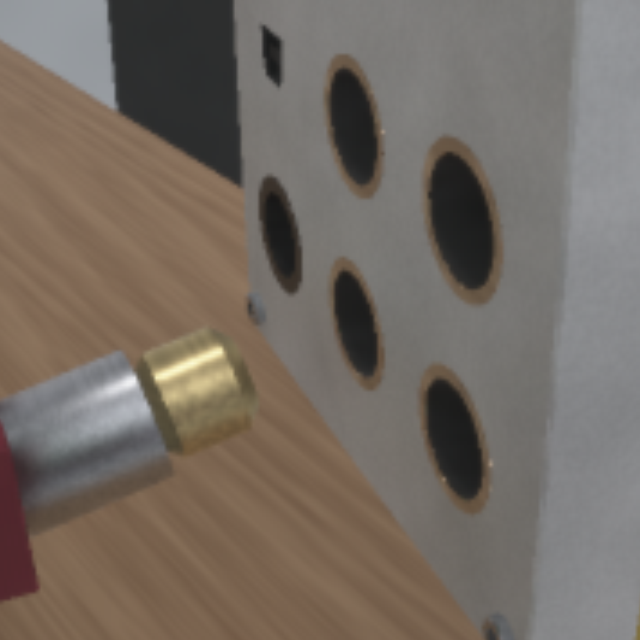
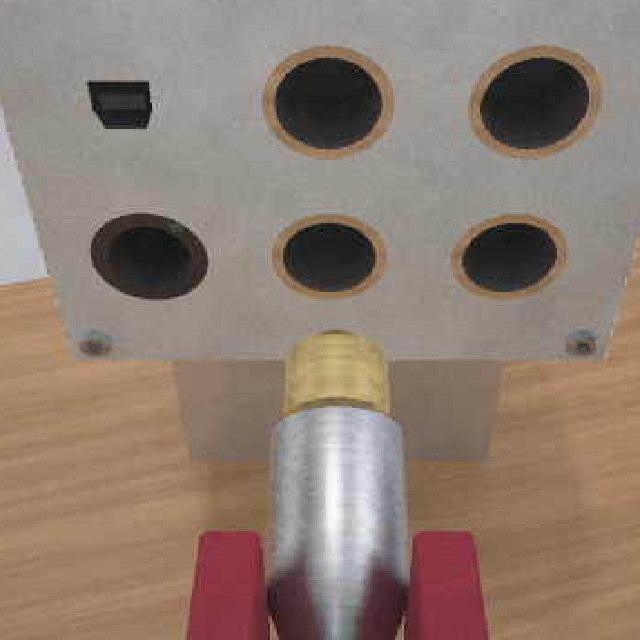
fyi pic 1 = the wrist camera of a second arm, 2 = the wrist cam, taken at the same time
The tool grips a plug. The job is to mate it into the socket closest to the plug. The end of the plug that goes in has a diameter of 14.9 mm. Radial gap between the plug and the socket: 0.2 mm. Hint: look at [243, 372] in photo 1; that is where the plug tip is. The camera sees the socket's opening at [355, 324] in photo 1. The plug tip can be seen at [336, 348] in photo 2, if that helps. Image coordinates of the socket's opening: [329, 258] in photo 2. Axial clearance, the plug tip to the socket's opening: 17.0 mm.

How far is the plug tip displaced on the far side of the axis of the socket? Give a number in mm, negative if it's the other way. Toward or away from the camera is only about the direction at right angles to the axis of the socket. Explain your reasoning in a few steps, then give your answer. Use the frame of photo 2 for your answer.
Photo 2: tip at [336, 348], socket at [329, 258]
Photo 1: tip at [243, 372], socket at [355, 324]
Let g be the gap along the axis, d the offset away from photo 2's camera, and s the offset to the right in photo 2
s ≈ 1.2 mm
In photo 2 it looks 13.2 mm out along the axis: 0.67 g + 0.74 d = 13.2
In photo 1 it looks 16.1 mm out along the axis: 0.94 g + 0.19 d - 0.28 s = 16.1
Solving: g = 17.0 mm, d = 2.5 mm
So: +2.5
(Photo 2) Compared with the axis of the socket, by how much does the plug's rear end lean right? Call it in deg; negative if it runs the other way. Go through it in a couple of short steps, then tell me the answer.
Tip at [336, 348]
30 mm back along its center line: [337, 559]
If it were straight, that would be at [336, 538]
The difference has a component of 1.0 px right
At about 8.2 px/mm, that's 1.0 / 8.2 = 0.1 mm
Its rear end leans asin(0.1 / 30) = 0° that way
So: 0
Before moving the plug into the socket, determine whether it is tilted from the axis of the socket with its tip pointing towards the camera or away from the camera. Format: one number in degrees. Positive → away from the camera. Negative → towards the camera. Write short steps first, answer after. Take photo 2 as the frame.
If it were straight, the plug would be seen about 48° from end-on
It's seen about 59° from end-on
Its rear end leans 59 - 48 = 11° away from the camera, so its tip points towards the camera
So: -11
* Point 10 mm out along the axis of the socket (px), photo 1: [287, 340]
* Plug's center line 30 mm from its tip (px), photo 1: [35, 460]
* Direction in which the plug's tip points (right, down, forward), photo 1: [0.89, -0.38, 0.24]
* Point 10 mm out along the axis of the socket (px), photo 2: [328, 302]
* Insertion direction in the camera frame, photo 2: [0.00, -0.60, 0.80]
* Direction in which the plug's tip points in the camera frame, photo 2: [0.00, -0.75, 0.67]
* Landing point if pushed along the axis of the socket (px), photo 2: [336, 269]
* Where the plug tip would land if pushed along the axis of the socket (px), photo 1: [359, 343]
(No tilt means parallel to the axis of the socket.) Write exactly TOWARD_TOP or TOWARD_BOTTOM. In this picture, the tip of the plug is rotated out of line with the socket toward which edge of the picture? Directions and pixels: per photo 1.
TOWARD_TOP
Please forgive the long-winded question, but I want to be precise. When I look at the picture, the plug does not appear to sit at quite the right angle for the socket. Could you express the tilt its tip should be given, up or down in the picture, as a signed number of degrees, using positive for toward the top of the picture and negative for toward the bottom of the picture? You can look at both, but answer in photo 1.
-9°
